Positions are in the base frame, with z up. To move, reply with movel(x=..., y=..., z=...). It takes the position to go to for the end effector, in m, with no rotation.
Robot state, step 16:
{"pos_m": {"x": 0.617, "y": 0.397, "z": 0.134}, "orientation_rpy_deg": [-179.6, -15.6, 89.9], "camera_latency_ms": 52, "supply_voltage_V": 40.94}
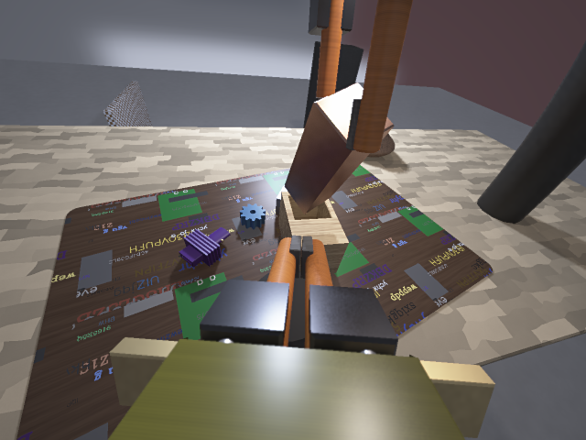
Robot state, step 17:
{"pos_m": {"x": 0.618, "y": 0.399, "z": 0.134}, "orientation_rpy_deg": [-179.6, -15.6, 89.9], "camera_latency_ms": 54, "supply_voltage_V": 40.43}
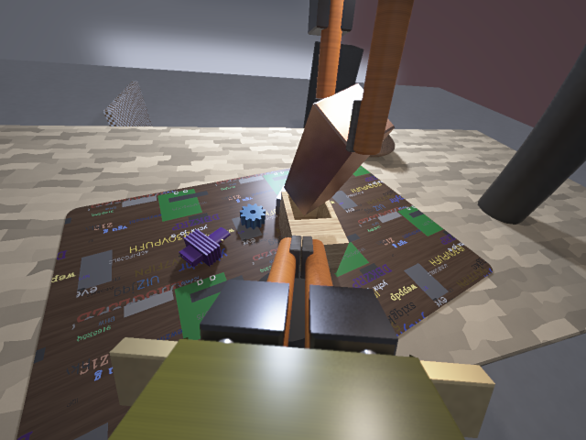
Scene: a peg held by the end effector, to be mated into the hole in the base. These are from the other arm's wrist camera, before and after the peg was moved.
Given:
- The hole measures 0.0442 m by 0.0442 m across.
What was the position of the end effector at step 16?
{"x": 0.617, "y": 0.397, "z": 0.134}
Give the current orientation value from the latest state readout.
[-179.6, -15.6, 89.9]
